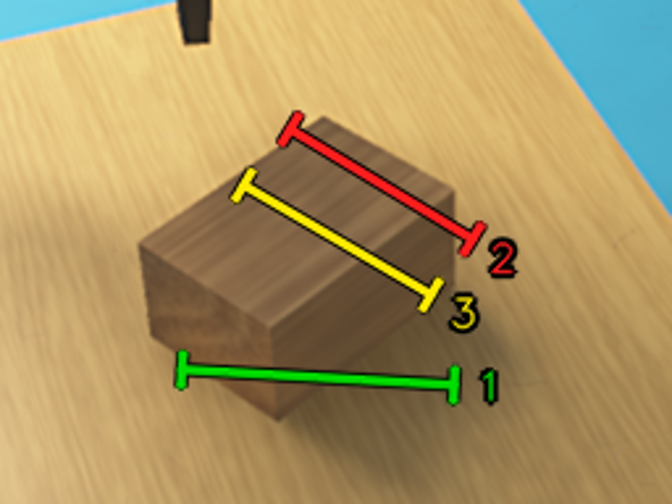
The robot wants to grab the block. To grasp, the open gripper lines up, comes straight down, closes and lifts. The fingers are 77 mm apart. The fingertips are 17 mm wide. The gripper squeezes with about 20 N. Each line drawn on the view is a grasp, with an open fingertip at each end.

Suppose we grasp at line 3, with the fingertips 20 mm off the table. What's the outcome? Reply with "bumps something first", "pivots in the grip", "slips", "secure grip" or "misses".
secure grip
